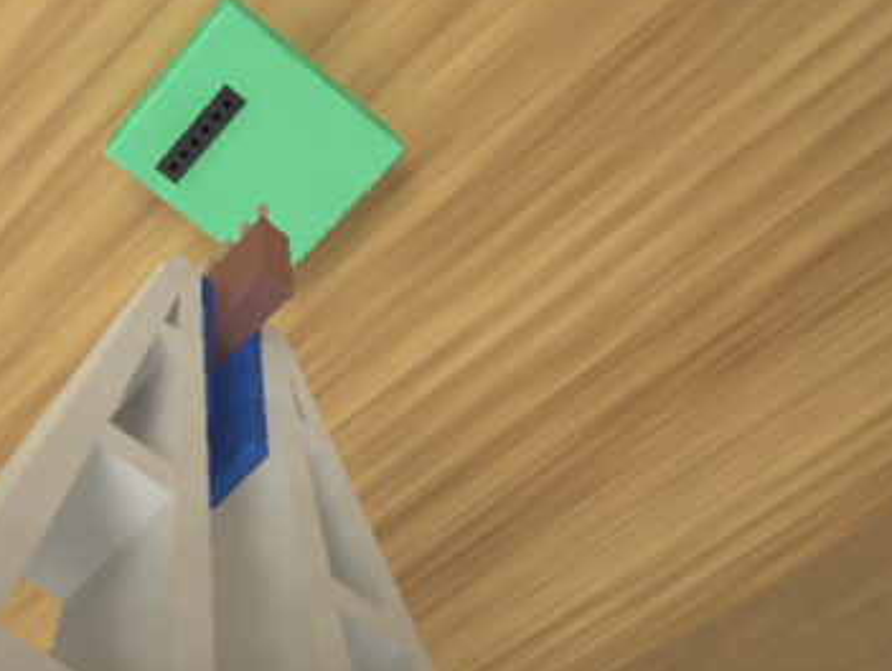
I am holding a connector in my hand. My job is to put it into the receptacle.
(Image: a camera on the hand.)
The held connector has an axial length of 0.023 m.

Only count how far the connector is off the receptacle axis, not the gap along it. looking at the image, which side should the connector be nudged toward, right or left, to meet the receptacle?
left
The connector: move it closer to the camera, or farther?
Farther
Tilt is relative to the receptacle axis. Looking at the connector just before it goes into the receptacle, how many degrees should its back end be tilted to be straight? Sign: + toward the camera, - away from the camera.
+5°
